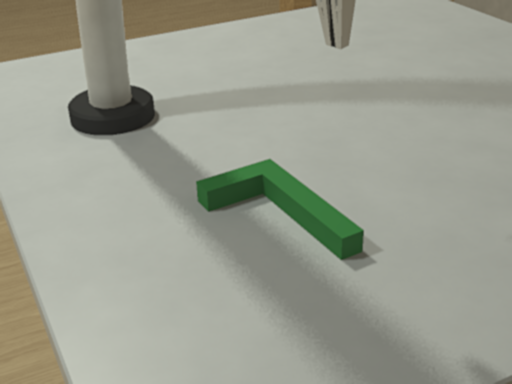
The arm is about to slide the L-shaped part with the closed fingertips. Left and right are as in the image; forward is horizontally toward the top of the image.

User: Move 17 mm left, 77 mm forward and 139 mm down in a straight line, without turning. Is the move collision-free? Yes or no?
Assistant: Yes
